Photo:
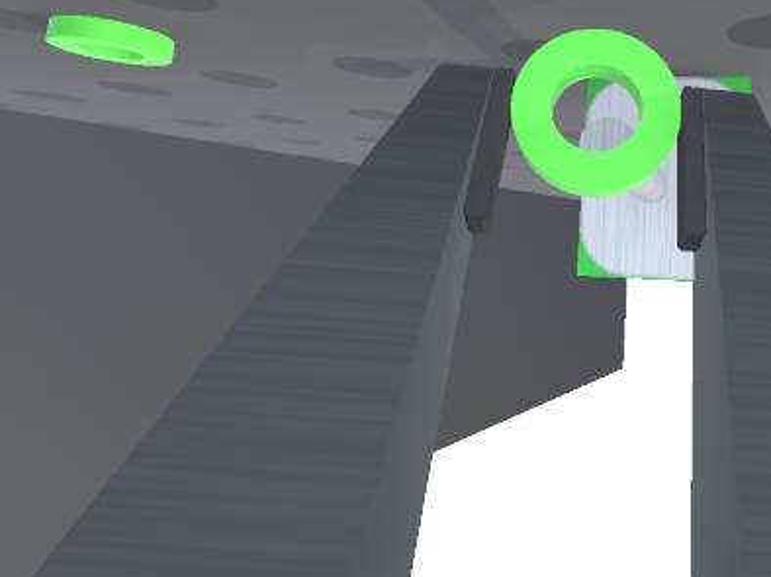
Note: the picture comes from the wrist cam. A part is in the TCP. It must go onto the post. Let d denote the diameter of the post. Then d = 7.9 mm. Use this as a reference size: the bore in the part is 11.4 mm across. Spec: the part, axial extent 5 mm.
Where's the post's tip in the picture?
(607, 145)
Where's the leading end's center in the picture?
(595, 118)
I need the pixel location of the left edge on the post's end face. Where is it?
(578, 146)
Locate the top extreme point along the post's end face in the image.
(607, 116)
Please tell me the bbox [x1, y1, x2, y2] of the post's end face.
[579, 117, 636, 174]
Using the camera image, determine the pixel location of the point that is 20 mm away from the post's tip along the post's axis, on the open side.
(576, 115)
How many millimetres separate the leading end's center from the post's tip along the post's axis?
Unclear from nearly end-on: roughly 0 to 9 mm. A look from the side would settle it.
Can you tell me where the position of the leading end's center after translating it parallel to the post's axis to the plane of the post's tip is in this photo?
(599, 122)
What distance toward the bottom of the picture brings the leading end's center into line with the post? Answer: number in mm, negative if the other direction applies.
3.3
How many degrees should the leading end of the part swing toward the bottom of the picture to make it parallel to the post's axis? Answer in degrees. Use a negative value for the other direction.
-6
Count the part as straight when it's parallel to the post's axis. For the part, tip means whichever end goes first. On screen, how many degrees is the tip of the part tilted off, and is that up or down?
6°, down
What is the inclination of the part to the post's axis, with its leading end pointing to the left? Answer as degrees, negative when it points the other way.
12
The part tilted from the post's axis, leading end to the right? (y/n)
no
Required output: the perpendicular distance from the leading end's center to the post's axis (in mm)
3.5 mm
